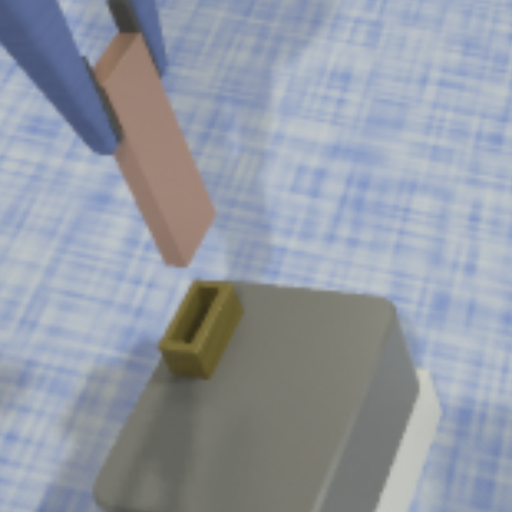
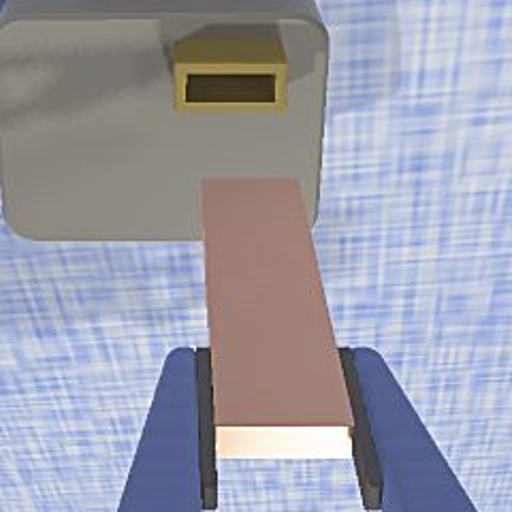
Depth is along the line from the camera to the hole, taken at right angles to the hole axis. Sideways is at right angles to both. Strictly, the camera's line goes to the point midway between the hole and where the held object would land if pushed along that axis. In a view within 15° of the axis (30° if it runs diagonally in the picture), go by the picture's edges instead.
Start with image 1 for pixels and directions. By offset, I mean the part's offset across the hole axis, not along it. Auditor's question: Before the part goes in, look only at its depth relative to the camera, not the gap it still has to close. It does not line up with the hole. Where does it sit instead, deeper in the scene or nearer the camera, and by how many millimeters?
Nearer the camera, 4.1 mm
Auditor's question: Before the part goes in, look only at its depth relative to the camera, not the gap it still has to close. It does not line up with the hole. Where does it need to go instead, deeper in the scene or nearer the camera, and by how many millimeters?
Deeper in the scene, 4.1 mm
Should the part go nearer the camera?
No
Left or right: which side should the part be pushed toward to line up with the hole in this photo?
left
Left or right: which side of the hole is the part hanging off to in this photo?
right
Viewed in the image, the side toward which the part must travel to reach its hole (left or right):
Left
